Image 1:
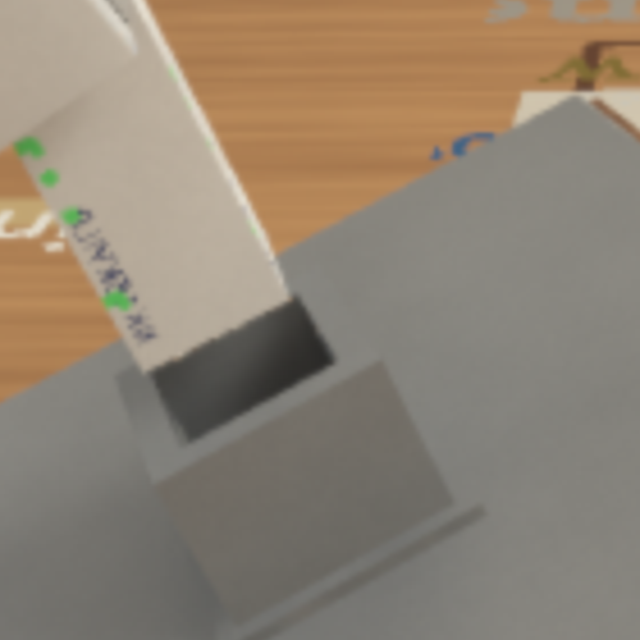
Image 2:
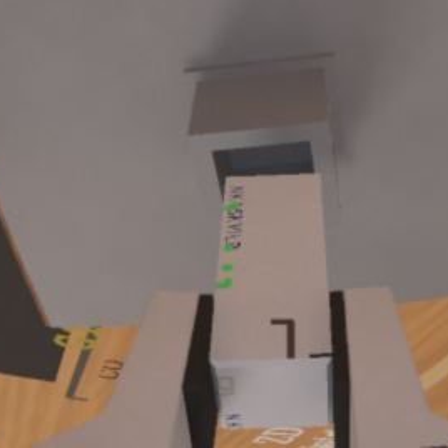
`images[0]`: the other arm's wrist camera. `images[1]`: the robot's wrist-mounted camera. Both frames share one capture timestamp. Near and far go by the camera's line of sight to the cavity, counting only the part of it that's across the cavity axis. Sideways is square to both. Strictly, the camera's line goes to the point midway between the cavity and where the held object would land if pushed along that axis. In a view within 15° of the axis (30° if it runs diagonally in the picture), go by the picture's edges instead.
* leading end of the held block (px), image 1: [210, 307]
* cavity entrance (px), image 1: [241, 367]
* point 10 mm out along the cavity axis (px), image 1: [193, 280]
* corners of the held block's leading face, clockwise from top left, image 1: [139, 308], [264, 247], [285, 305], [152, 371]
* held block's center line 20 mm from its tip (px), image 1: [110, 123]
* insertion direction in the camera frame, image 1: [0.37, 0.83, 0.42]
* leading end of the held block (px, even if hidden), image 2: [275, 208]
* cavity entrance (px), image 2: [267, 184]
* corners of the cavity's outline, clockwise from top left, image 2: [211, 150], [310, 140], [320, 215], [227, 224]
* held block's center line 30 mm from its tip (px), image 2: [274, 355]
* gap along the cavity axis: 6 mm
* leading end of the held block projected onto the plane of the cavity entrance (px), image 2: [275, 184]
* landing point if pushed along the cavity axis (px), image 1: [239, 361]
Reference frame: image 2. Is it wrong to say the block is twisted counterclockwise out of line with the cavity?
Yes
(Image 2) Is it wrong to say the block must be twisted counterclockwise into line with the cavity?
No
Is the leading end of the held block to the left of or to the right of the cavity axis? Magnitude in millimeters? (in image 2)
right, 1 mm
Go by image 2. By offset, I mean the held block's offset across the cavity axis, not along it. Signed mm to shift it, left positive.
1 mm
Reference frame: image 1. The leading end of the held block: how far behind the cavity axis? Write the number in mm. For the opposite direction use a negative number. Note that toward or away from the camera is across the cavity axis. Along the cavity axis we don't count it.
1
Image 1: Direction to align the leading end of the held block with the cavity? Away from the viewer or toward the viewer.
toward
